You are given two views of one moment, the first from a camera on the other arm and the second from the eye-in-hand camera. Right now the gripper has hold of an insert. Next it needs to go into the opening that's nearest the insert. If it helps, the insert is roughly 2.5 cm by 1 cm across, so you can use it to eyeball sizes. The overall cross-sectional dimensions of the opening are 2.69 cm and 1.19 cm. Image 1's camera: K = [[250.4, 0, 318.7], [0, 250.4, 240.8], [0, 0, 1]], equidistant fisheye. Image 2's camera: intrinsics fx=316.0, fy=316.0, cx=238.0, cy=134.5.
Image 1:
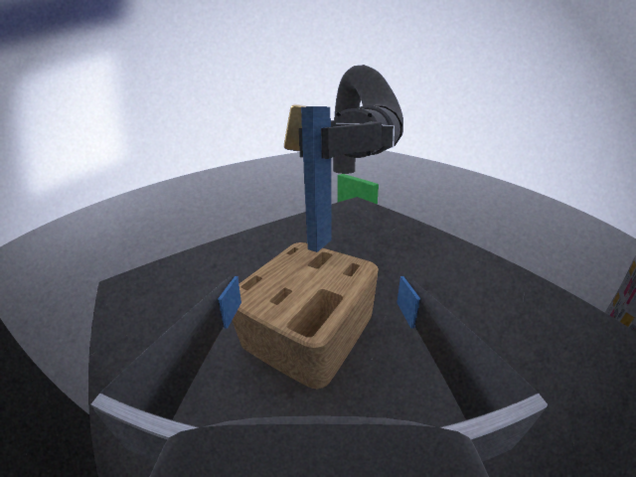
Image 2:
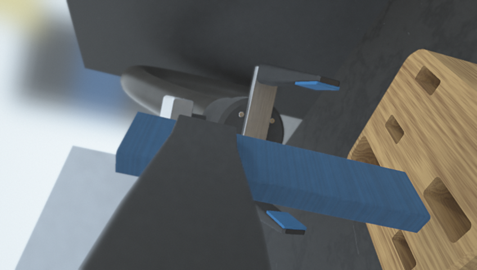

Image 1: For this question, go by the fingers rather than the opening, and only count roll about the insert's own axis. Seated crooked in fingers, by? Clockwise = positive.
+7°
